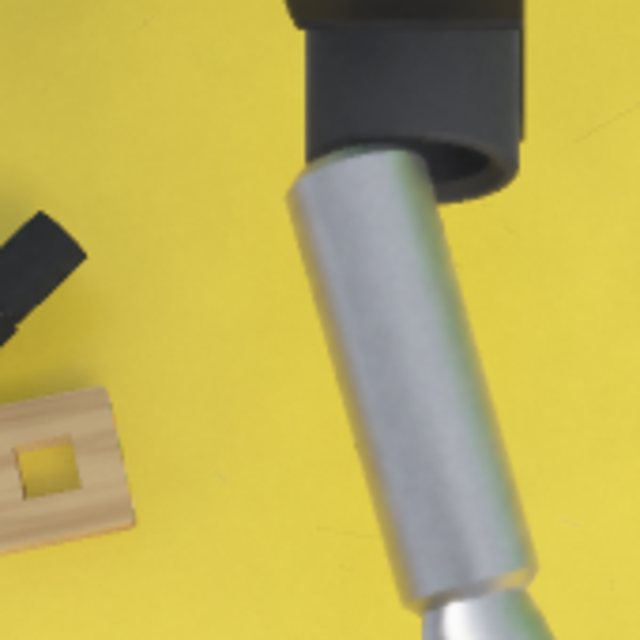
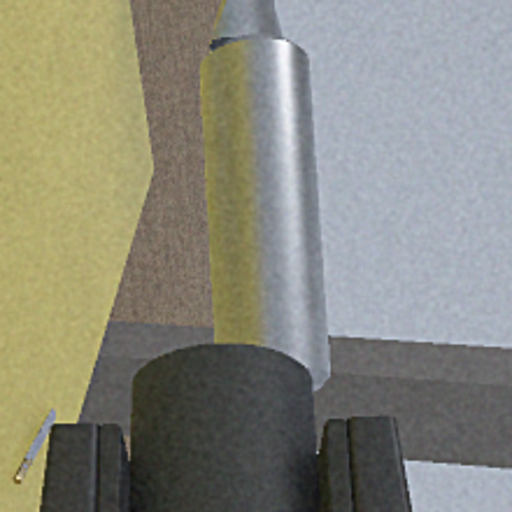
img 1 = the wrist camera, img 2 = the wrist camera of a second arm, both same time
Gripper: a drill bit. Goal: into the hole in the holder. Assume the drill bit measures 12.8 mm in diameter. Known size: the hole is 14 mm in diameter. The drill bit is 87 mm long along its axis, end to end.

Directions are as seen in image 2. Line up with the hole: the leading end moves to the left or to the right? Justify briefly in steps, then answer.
Leading end at [274, 390], hole at [221, 384]
Gap along the axis ≈ 1.6 mm
Pushed straight in, it lands at [274, 403]
Its miss has a component of 52.3 px to the right
Scale that way ≈ 9.17 px/mm
Offset = 52.3 / 9.17 = 5.7 mm
Answer: Left
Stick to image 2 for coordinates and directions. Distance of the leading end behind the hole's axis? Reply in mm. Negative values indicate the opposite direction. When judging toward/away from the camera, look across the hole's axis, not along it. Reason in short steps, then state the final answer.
Image 2: leading end at [274, 390], hole at [221, 384]
Image 1: leading end at [351, 167], hole at [412, 173]
Let g be the gap along the axis, d the offset away from image 2's camera, and s the offset to the right in image 2
s ≈ 5.7 mm
In image 2 it looks -0.8 mm out along the axis: 0.9 g - 0.44 d + 0.01 s = -0.8
In image 1 it looks -5.4 mm across the axis (right is positive): -1.0 d - 0.04 s = -5.4
Solving: g = 1.6 mm, d = 5.2 mm
Answer: 5.2
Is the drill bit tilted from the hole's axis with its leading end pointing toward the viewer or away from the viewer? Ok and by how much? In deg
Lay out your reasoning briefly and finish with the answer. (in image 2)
Leading end at [274, 390]
30 mm back along its center line: [258, 133]
If it were straight, that would be at [264, 170]
The difference has a component of 45.6 px toward the viewer
At about 5.53 px/mm, that's 45.6 / 5.53 = 8.2 mm
Its back end leans asin(8.2 / 30) = 16° that way, so its leading end points away from the viewer
Answer: Away, 16 degrees
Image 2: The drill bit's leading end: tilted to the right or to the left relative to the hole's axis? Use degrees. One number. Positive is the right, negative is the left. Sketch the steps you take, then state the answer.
Leading end at [274, 390]
30 mm back along its center line: [258, 133]
If it were straight, that would be at [264, 170]
The difference has a component of 6.4 px to the left
At about 8.42 px/mm, that's 6.4 / 8.42 = 0.8 mm
Its back end leans asin(0.8 / 30) = 2° that way, so its leading end points to the right
Answer: 2
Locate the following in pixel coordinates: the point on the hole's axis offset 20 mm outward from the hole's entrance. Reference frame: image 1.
[412, 392]
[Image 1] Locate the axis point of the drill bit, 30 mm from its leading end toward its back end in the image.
[446, 499]
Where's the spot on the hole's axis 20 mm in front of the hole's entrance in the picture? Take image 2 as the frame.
[218, 227]
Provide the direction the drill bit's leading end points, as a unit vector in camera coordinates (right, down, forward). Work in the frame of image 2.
[0.05, 0.99, -0.10]
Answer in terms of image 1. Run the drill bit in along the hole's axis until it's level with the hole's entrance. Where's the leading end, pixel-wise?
[351, 150]
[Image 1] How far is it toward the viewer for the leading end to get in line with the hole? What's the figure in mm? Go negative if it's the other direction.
-5.4
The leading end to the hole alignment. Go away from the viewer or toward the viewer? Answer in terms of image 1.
Away
